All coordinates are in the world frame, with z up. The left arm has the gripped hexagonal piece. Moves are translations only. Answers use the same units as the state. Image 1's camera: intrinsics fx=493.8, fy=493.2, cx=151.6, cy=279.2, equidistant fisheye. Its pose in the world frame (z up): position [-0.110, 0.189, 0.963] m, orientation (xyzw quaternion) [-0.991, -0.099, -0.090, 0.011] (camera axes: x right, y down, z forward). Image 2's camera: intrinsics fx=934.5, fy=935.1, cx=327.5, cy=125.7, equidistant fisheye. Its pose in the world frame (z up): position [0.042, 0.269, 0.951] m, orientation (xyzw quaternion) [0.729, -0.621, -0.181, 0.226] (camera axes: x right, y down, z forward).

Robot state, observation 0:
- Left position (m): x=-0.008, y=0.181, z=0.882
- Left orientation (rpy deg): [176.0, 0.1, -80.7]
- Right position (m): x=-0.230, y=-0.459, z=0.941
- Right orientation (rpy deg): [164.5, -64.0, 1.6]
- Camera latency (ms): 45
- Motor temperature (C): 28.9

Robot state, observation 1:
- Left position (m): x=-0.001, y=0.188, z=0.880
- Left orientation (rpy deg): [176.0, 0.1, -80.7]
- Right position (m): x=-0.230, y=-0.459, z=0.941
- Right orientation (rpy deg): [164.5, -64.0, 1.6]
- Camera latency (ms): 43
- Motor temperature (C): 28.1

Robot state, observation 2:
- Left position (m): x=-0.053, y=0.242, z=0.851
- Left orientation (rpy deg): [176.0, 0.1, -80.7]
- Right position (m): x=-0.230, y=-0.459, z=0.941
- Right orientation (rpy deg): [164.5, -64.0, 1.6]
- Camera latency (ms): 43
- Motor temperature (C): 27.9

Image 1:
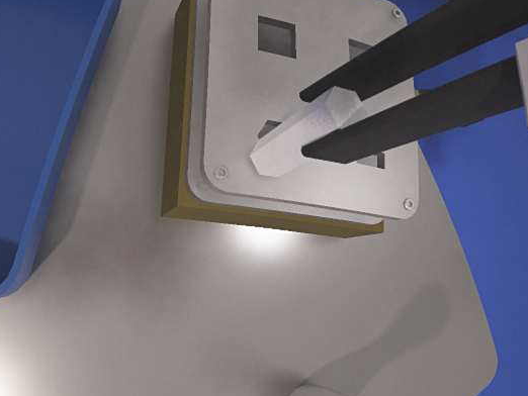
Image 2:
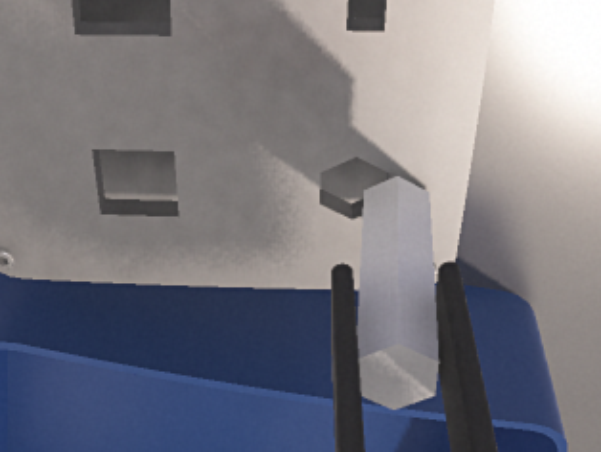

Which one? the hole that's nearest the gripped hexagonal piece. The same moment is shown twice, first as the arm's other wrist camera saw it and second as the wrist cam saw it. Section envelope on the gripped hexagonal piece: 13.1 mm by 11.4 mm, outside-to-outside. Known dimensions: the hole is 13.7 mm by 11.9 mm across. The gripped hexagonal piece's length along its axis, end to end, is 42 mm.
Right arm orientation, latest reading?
[164.5, -64.0, 1.6]

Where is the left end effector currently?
x=-0.053, y=0.242, z=0.851
